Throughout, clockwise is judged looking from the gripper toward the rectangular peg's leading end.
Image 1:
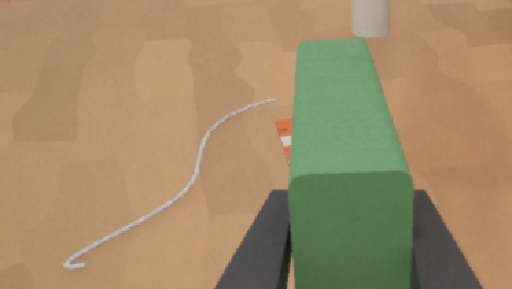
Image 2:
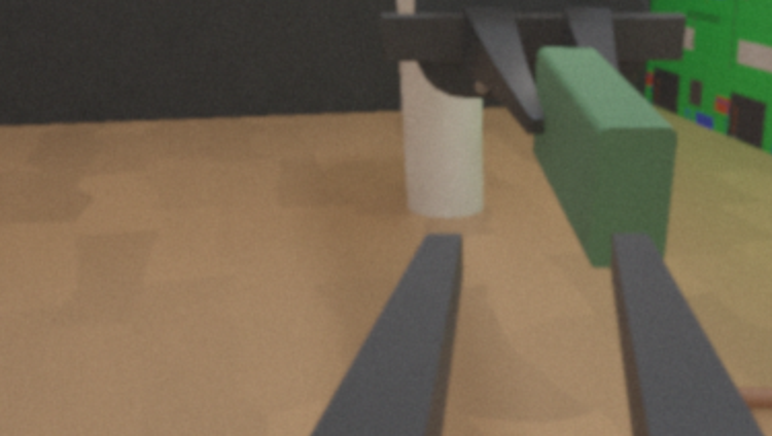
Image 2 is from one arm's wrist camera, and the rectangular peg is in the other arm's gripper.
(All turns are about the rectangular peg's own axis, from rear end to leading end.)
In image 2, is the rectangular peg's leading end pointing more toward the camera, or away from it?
toward
